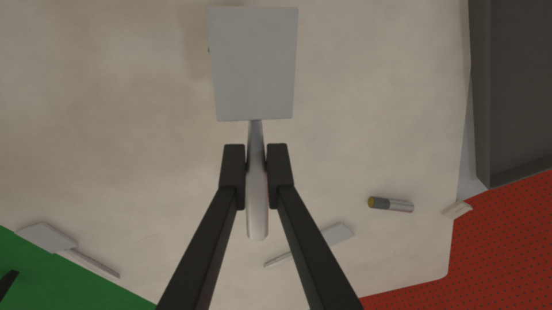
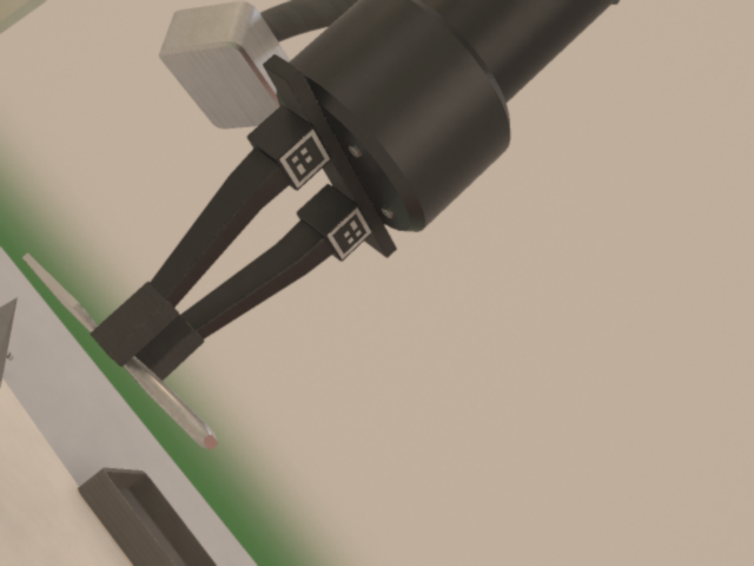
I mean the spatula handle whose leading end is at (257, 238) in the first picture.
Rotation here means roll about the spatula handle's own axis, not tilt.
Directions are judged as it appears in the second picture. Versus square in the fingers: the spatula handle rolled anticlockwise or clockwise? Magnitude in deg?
5° clockwise
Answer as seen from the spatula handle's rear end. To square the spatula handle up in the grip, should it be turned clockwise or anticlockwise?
Clockwise
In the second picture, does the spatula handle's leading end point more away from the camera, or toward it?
Toward
